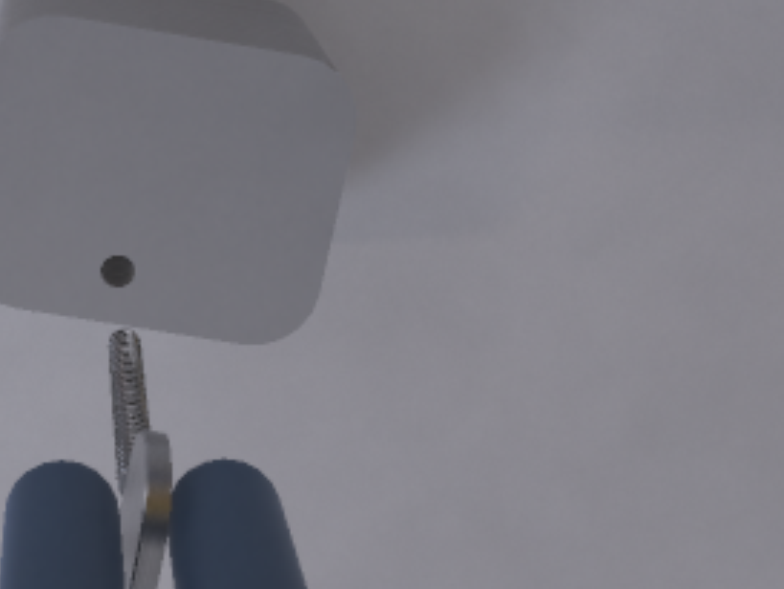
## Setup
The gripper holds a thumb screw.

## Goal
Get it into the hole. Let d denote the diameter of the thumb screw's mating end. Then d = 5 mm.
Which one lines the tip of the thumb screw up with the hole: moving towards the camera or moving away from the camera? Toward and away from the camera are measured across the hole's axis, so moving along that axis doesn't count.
away
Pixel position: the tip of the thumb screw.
(124, 342)
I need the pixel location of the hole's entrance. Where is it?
(118, 271)
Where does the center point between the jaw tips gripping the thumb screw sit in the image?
(142, 520)
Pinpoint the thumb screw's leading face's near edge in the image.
(123, 328)
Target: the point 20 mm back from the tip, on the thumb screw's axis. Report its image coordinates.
(132, 430)
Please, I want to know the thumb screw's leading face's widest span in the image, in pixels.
32
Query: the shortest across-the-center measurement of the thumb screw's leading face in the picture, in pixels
29
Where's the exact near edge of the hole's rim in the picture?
(116, 255)
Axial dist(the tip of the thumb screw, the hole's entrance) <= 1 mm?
no
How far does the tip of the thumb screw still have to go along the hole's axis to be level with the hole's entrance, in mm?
26.5 mm
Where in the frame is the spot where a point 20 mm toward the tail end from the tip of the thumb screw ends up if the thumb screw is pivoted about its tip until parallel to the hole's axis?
(132, 430)
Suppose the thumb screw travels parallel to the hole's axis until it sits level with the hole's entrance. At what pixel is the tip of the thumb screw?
(116, 253)
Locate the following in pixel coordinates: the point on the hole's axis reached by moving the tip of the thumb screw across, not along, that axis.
(126, 362)
